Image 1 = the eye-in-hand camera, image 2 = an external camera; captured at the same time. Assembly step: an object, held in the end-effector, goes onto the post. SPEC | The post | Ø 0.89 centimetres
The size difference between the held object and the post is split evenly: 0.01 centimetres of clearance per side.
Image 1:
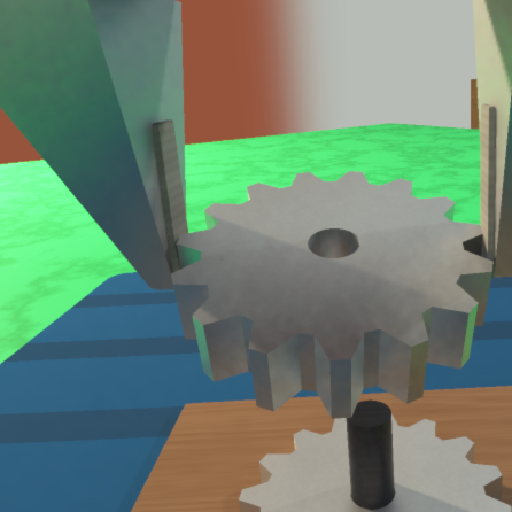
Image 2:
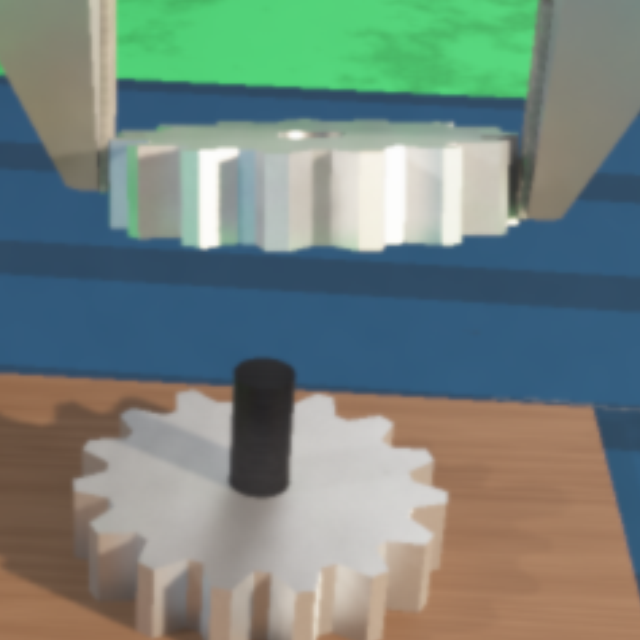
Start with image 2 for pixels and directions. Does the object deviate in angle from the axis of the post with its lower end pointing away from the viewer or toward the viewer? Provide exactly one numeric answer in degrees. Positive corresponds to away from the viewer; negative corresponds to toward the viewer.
-18
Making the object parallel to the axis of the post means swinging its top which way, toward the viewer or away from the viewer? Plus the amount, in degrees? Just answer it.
toward, 18 degrees
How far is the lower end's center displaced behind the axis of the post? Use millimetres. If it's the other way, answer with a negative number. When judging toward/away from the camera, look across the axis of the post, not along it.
-0.9
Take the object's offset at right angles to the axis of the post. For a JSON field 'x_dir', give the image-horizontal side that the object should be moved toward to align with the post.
left
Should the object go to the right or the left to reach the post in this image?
The left
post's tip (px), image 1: [368, 413]
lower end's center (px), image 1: [334, 294]
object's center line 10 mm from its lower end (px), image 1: [333, 251]
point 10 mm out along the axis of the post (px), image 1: [366, 366]
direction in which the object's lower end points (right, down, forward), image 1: [-0.01, 0.85, 0.53]
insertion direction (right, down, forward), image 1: [0.05, 0.97, 0.24]
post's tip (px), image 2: [264, 373]
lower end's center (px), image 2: [310, 222]
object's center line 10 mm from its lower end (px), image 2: [311, 147]
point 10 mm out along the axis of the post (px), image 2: [268, 311]
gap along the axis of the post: 24.5 mm
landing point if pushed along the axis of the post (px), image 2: [300, 378]
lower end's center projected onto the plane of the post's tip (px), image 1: [342, 411]
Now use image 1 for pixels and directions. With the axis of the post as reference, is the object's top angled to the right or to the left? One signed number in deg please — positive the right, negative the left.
3
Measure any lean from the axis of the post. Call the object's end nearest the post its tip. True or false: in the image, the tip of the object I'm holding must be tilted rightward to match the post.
True
